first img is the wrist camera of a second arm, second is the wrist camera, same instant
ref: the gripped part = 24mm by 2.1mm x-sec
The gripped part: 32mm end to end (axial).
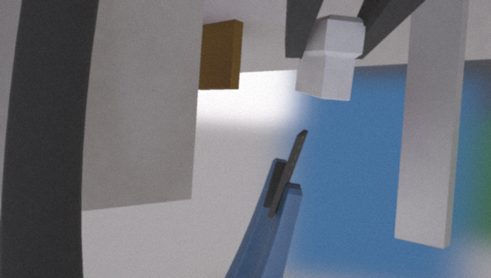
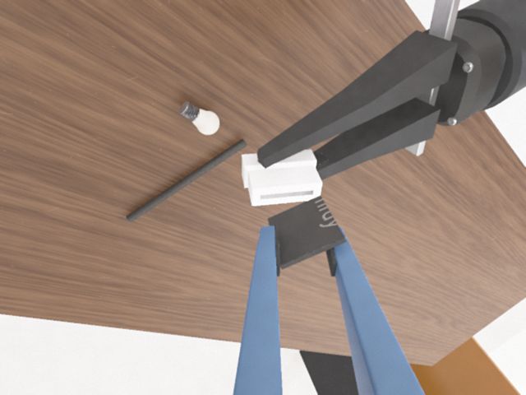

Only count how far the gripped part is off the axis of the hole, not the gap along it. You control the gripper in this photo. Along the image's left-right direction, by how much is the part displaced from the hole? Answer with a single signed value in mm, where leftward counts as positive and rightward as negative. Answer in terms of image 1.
+4.5 mm

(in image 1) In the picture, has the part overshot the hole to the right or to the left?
It has overshot to the left.

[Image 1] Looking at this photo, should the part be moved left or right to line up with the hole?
It should be moved right.

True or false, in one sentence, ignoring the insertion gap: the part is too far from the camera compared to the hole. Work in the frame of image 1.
False, it is not too far from the camera.

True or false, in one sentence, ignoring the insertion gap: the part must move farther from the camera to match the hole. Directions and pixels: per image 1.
True, it must move farther from the camera.

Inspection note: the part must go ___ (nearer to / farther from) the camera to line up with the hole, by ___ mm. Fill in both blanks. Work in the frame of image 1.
Farther from, 1.2 mm

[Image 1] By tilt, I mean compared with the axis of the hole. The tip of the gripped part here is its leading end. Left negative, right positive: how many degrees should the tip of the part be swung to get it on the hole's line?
-14°

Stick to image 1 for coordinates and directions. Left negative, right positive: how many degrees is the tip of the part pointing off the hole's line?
14°
